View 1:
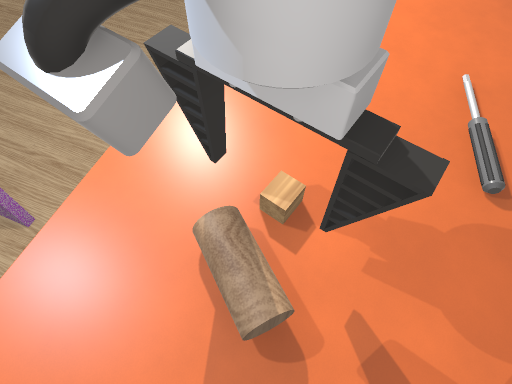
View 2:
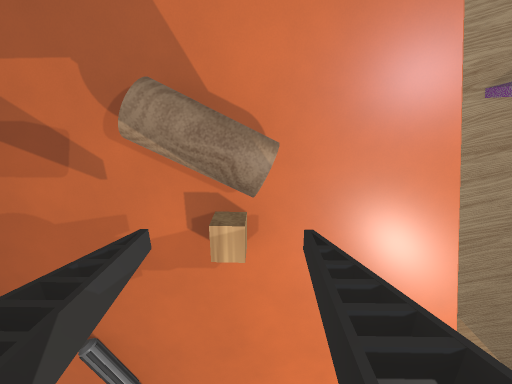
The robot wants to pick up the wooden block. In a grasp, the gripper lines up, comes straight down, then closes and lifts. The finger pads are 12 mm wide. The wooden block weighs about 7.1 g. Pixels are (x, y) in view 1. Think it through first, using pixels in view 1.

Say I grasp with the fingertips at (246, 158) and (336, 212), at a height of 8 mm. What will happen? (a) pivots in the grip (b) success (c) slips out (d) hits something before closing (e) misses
Way in: clear.
The fingers overlap it by 13 mm from their tips.
Width at the pads: 21 mm
Once gripped, the pads press on it head-on.
Weight: about 7.1 g
Center of mass: (282, 197), 12 mm horizontally from the middle of where it's gripped
The pads can hold that.
Answer: b
